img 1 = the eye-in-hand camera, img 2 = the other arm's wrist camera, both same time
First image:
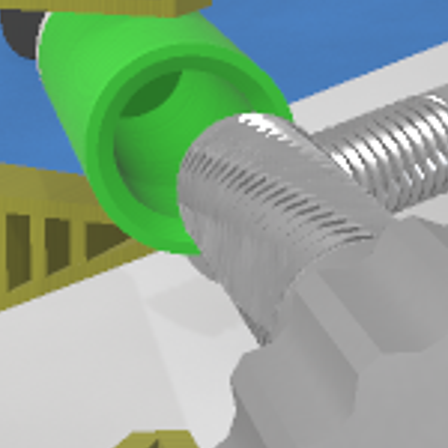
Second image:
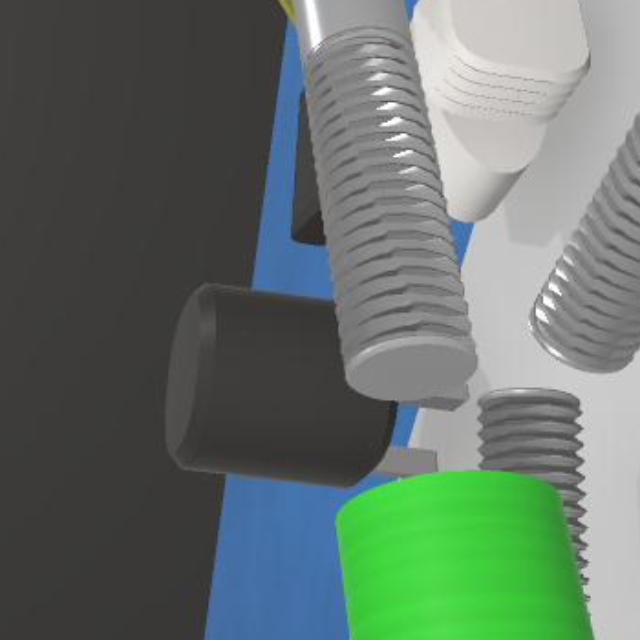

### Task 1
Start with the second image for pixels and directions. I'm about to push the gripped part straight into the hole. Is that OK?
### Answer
Not yet. Move the gripped part 1.1 mm to the right and 2.9 mm toward the viewer. Then guide it straight in.
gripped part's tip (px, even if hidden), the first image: (252, 187)
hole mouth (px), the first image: (191, 149)
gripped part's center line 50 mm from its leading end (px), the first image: (381, 346)
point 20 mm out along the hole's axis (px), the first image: (224, 193)
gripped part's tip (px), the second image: (411, 373)
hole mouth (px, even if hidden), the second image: (446, 513)
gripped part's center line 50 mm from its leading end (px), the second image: (357, 57)
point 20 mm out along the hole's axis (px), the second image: (417, 349)
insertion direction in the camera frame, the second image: [0.00, 0.83, -0.56]
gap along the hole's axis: 18.5 mm
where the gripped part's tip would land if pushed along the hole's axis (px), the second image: (437, 523)
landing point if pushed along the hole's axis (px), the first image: (219, 146)
